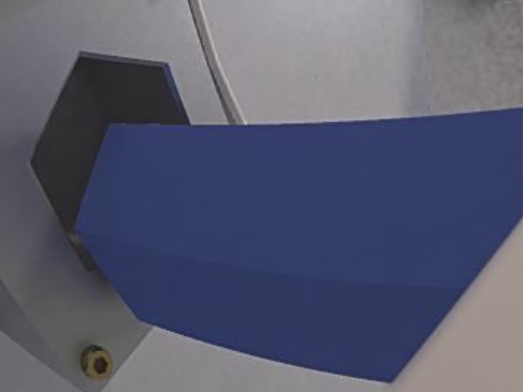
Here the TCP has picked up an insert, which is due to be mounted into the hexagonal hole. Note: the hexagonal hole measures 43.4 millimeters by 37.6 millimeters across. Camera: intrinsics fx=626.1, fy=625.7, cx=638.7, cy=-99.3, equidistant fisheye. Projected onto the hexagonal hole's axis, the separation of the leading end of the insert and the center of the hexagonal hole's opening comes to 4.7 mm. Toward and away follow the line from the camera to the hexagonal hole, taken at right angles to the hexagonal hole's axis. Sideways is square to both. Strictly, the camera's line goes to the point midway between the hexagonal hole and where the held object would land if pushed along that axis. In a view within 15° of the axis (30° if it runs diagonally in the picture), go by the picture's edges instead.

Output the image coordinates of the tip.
(162, 218)

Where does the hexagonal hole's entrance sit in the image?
(125, 162)

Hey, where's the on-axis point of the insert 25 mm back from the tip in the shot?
(248, 231)

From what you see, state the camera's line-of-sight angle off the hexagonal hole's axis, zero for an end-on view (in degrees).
38

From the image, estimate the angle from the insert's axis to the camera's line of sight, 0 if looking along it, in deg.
37

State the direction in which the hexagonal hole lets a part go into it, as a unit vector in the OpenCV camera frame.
[-0.99, 0.06, 0.10]

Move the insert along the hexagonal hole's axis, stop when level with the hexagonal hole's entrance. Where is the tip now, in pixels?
(147, 213)

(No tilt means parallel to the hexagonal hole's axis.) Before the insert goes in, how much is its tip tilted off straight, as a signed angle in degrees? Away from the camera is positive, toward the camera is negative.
+5°

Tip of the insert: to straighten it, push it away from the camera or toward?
Toward

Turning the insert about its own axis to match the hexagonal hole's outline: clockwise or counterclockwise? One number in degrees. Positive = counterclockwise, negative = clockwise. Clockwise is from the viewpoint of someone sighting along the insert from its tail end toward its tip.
0

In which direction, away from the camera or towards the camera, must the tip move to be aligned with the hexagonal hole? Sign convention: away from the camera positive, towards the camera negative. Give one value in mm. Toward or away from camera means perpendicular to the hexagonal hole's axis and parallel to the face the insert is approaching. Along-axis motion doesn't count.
-8

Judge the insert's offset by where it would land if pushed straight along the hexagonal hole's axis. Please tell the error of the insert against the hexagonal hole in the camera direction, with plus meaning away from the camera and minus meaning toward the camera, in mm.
+8 mm

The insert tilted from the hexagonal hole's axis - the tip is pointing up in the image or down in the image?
down
